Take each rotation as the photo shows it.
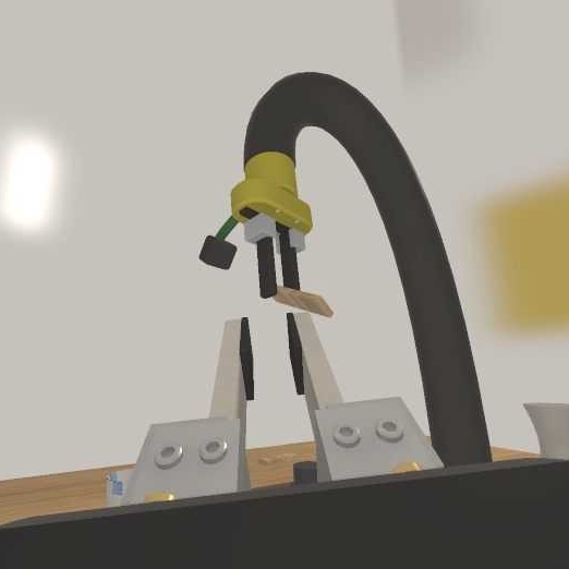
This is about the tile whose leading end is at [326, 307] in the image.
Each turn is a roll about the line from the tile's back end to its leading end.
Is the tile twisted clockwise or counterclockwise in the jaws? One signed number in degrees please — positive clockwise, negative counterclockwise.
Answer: +25
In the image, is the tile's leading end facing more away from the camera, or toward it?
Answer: toward
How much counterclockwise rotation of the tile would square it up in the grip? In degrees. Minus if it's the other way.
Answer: +25
